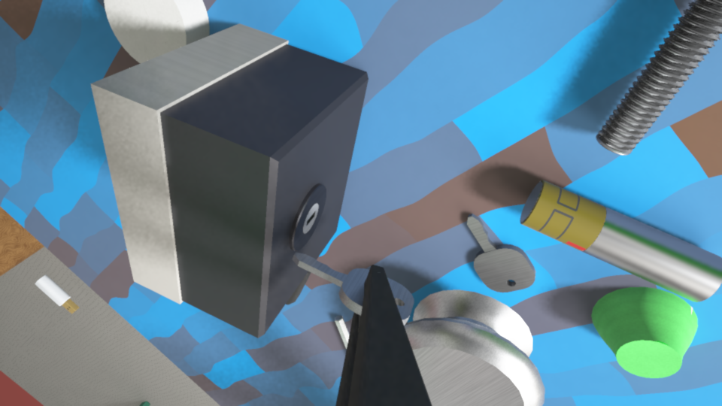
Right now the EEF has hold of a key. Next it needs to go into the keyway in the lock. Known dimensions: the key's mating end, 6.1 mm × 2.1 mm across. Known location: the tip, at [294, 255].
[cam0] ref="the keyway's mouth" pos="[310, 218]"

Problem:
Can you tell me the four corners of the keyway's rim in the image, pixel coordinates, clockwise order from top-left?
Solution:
[315, 210], [314, 216], [306, 226], [306, 220]

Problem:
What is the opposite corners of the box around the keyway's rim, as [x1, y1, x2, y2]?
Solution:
[306, 210, 315, 226]

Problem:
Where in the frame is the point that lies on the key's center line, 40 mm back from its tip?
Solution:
[402, 308]

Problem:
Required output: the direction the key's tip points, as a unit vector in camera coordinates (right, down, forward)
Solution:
[-0.90, -0.41, 0.13]

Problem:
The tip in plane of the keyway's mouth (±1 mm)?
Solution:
no

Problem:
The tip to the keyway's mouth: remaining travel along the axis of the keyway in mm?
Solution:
3 mm

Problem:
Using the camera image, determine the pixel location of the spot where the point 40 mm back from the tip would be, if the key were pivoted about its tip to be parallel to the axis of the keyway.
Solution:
[404, 305]

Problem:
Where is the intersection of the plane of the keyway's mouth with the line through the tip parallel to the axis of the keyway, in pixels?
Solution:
[285, 251]

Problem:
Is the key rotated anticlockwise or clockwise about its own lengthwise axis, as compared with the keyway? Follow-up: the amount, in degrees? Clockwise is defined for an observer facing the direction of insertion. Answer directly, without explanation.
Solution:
clockwise, 19.5°

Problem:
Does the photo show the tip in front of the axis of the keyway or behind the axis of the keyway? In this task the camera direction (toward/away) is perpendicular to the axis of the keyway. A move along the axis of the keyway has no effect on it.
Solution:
in front

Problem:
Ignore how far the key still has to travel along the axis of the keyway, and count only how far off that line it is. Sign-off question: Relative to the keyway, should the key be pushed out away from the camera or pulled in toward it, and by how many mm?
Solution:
Out away from the camera, 12 mm

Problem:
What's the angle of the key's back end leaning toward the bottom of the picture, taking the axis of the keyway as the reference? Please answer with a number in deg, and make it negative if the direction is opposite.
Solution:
1.9

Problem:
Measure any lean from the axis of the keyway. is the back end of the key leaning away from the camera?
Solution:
yes
